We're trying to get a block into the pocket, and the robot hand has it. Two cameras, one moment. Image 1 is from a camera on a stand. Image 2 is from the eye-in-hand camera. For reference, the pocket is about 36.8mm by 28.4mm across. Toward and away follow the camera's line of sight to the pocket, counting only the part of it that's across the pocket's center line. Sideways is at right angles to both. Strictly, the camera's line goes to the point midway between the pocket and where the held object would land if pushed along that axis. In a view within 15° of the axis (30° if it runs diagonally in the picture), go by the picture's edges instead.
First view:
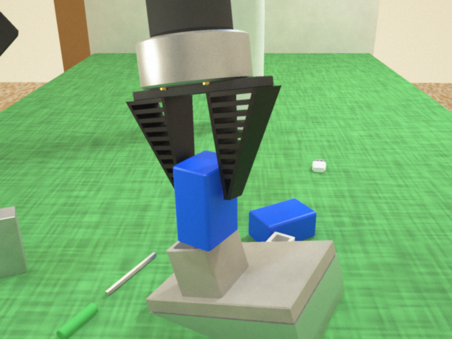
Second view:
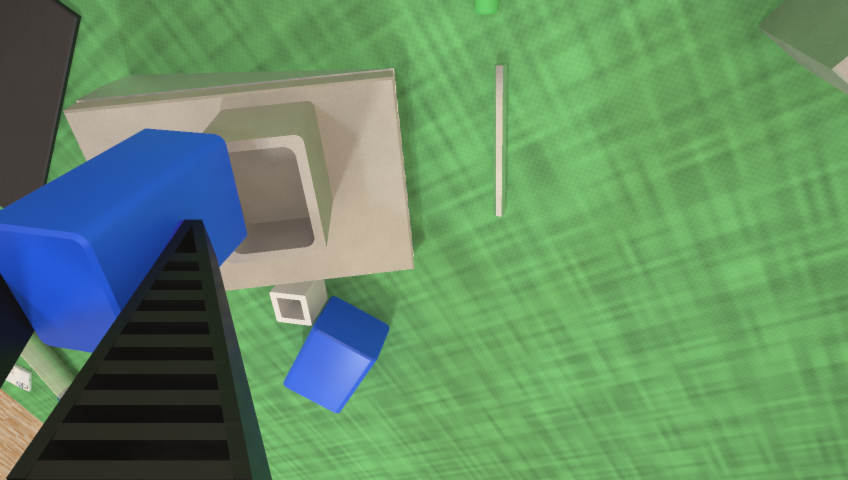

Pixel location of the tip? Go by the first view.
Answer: [208, 235]
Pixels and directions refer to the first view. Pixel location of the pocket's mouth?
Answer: [201, 236]
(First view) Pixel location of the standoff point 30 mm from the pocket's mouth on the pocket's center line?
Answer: [189, 197]
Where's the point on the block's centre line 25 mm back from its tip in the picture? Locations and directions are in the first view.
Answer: [207, 201]
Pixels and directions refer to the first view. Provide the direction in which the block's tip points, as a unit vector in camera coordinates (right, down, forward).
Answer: [0.02, 0.92, 0.38]
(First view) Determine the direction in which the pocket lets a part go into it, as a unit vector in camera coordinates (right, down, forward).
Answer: [0.28, 0.93, 0.25]
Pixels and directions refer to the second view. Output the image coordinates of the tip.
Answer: [198, 185]
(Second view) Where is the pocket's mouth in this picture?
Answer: [262, 203]
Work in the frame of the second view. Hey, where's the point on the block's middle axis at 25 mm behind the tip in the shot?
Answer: [144, 229]
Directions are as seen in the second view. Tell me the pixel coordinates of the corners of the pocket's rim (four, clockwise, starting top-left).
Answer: [200, 155], [293, 145], [316, 245], [233, 255]
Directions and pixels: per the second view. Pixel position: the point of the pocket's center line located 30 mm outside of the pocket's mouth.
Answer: [242, 253]
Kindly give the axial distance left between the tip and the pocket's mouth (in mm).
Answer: 6
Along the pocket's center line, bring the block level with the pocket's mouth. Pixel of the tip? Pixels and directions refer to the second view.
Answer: [203, 176]
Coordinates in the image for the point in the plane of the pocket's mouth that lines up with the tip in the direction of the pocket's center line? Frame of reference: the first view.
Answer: [211, 243]
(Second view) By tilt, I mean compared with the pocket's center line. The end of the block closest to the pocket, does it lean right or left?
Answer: It leans right.
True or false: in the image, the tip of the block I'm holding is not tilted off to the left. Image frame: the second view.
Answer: True
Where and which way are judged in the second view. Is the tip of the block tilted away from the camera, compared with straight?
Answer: No
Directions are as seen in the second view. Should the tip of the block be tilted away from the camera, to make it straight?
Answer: Yes
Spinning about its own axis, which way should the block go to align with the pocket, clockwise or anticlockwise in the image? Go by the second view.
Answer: It should go anticlockwise.
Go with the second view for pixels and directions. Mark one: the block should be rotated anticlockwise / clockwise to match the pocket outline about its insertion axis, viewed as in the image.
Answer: anticlockwise
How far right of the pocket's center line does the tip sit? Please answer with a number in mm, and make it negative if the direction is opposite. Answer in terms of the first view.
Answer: 5
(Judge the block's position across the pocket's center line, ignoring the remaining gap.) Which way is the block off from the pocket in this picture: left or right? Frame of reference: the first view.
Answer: right
